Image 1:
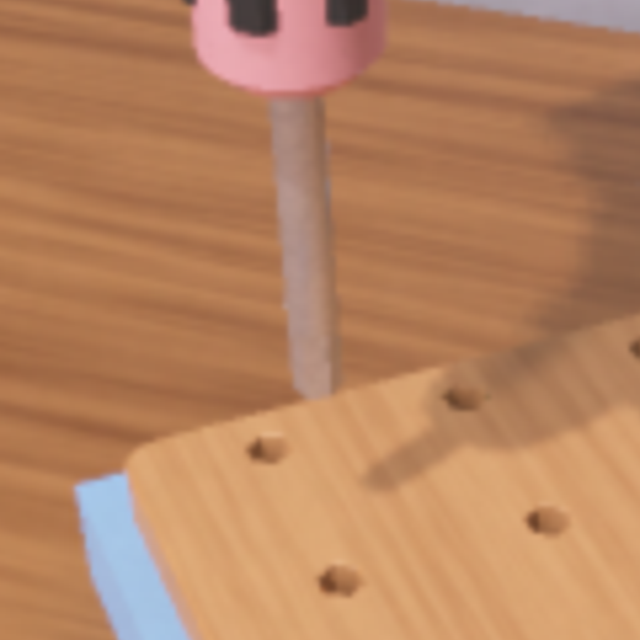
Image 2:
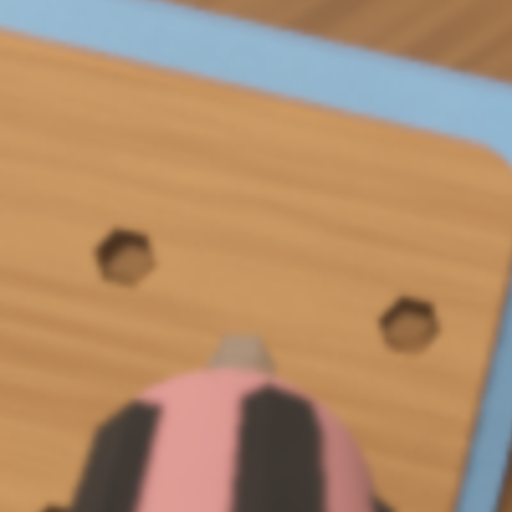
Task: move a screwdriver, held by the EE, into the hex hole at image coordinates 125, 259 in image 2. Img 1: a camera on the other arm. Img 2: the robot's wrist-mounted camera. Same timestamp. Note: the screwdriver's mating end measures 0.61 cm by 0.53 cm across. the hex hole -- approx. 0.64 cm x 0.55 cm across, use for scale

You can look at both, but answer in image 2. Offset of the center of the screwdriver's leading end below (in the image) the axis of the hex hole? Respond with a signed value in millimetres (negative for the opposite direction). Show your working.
Leading end at (241, 363), hex hole at (125, 259)
Gap along the axis ≈ 20.7 mm
Pushed straight in, it lands at (238, 315)
Its miss has a component of 56.2 px down in the image
Scale that way ≈ 10.08 px/mm
Offset = 56.2 / 10.08 = 5.6 mm
So: +5.6
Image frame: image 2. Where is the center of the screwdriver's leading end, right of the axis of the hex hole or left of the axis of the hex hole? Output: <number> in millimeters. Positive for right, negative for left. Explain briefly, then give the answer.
Leading end at (241, 363), hex hole at (125, 259)
Gap along the axis ≈ 20.7 mm
Pushed straight in, it lands at (238, 315)
Its miss has a component of 113.2 px right
Scale that way ≈ 10.08 px/mm
Offset = 113.2 / 10.08 = 11.2 mm
So: +11.2
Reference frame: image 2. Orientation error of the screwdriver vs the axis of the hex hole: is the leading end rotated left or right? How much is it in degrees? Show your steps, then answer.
Leading end at (241, 363)
30 mm back along its center line: (233, 450)
If it were straight, that would be at (248, 454)
The difference has a component of 15.2 px left
At about 13.07 px/mm, that's 15.2 / 13.07 = 1.2 mm
Its tail end leans asin(1.2 / 30) = 2° that way, so its leading end points right
So: right, 2°
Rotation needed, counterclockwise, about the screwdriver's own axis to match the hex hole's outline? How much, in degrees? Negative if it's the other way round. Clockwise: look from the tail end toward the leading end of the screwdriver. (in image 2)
-13
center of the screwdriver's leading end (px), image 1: (318, 387)
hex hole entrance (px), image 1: (341, 579)
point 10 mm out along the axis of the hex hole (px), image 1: (335, 518)
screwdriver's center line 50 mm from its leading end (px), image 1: (291, 31)
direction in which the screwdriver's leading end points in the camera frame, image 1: [-0.01, 0.76, 0.65]
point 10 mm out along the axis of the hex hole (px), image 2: (121, 278)
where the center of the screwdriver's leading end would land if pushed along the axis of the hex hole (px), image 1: (330, 516)
